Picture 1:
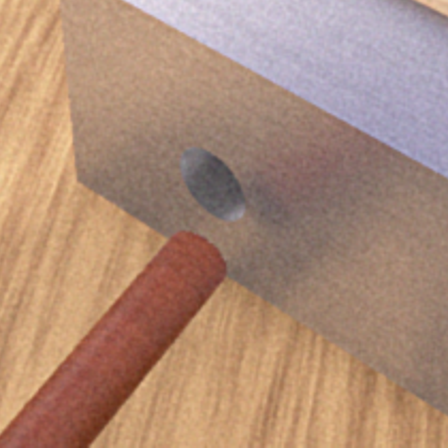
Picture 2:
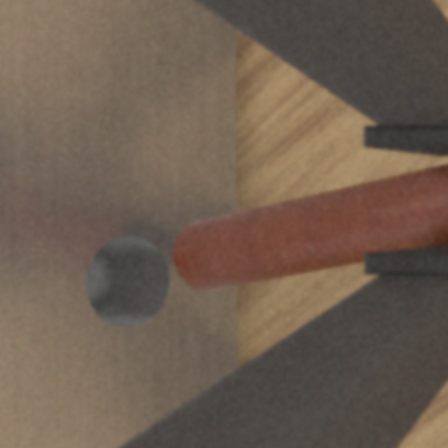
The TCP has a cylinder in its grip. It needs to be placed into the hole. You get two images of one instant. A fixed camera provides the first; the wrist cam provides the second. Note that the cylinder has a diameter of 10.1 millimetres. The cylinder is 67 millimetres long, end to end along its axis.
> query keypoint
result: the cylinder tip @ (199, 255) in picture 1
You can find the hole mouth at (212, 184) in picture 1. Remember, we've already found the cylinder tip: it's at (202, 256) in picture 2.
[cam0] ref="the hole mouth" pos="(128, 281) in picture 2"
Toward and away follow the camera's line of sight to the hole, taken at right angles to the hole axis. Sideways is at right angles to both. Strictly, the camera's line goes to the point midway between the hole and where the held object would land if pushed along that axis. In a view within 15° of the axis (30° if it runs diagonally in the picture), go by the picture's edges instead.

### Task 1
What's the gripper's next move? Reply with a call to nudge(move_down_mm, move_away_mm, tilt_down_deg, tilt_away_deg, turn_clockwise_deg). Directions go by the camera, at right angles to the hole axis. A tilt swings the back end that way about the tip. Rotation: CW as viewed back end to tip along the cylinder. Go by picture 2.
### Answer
nudge(4.2, -6.7, 9, 1, 0)
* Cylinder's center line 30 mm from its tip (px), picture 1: (77, 401)
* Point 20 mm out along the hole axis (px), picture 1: (117, 263)
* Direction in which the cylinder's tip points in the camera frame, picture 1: [0.47, -0.51, 0.72]
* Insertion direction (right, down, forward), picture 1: [0.60, -0.45, 0.66]
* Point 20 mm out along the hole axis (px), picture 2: (217, 287)
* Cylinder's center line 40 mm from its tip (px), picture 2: (395, 216)
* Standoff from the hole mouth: 7.0 mm
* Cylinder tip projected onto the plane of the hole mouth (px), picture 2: (172, 255)
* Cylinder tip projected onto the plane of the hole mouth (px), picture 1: (230, 228)
